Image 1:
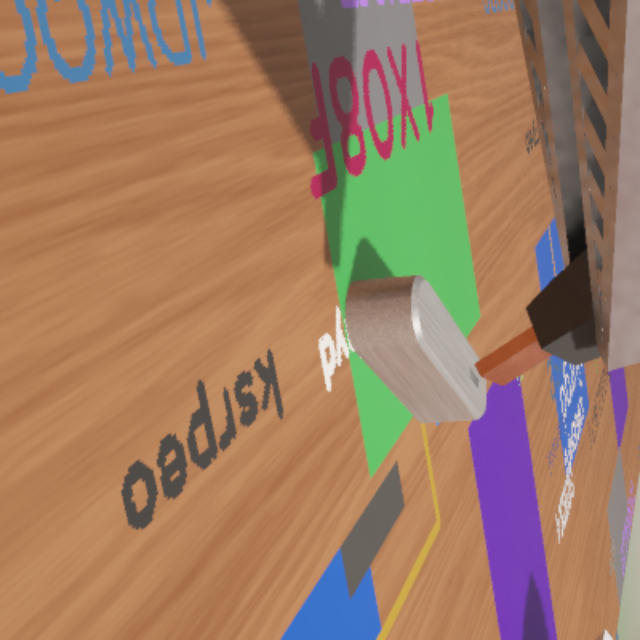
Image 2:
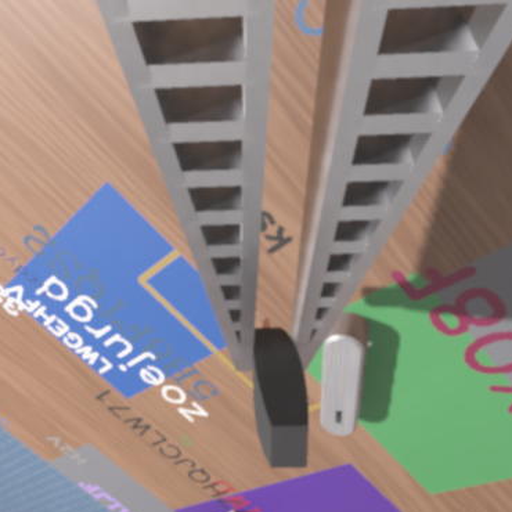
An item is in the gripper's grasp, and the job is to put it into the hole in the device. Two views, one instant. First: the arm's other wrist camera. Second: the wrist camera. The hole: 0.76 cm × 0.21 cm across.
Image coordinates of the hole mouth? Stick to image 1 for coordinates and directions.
[474, 378]
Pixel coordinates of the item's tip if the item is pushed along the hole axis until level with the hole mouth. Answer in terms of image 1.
[382, 383]
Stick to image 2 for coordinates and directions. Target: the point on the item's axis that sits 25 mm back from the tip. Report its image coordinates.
[272, 364]
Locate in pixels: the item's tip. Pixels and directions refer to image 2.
[265, 328]
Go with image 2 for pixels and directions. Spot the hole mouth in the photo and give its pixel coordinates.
[338, 417]
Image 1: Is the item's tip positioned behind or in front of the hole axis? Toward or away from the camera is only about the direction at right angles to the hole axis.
In front
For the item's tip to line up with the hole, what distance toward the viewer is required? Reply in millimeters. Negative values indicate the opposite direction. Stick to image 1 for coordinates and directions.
-55.3
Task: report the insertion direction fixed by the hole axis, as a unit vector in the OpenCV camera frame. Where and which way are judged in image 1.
[-0.97, 0.09, 0.23]
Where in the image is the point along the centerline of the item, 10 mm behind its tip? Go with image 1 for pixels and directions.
[545, 340]
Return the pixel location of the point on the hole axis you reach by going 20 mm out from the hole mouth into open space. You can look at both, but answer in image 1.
[576, 370]
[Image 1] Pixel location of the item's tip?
[489, 376]
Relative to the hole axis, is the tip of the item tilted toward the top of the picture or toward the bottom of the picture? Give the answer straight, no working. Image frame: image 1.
Down
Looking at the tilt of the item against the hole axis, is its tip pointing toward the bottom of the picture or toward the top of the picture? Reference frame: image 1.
Down
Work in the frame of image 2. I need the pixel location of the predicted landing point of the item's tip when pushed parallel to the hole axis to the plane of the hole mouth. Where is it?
[279, 294]
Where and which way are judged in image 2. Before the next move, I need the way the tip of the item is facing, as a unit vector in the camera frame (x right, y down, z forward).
[0.03, -0.35, 0.93]
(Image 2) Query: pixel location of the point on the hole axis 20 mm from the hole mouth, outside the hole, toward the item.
[327, 463]
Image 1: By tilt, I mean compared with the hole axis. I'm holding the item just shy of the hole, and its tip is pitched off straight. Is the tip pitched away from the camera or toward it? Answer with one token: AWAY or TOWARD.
AWAY
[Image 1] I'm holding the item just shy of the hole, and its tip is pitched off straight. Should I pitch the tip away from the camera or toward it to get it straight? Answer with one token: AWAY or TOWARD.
TOWARD
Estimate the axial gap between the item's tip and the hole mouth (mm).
15.9
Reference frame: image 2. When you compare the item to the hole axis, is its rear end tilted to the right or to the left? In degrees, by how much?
14.5° right
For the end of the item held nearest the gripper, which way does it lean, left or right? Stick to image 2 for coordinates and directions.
right
